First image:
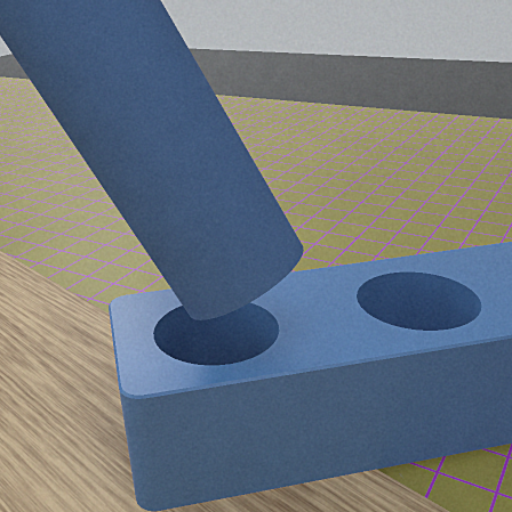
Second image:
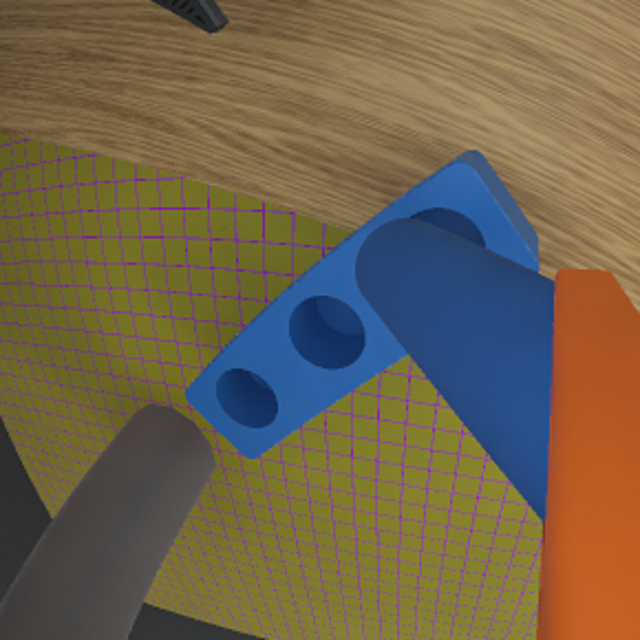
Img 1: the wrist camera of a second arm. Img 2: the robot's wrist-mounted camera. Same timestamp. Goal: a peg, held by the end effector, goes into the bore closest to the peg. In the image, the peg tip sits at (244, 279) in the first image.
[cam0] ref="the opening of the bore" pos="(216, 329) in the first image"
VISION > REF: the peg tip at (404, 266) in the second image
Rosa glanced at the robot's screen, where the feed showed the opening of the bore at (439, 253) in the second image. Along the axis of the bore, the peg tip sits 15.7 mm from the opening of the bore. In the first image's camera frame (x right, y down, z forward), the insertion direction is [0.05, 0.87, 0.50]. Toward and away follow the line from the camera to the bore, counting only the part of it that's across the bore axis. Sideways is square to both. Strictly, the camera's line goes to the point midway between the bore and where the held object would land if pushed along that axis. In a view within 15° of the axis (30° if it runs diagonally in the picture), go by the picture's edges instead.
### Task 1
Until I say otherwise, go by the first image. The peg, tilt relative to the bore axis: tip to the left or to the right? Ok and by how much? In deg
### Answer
28.6° right
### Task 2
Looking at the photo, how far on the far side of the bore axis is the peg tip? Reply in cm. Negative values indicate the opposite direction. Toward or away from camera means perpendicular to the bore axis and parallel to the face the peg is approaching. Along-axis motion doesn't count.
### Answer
-0.37
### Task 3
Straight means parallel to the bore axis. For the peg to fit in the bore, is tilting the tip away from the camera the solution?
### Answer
Yes
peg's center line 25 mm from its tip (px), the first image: (187, 188)
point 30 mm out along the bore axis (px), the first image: (209, 217)
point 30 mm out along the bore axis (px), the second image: (421, 285)
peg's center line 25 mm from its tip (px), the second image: (430, 287)
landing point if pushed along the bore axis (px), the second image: (414, 251)
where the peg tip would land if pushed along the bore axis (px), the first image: (246, 336)
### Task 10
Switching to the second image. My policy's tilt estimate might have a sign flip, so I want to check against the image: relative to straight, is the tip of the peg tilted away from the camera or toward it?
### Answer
The tip is tilted away from the camera.
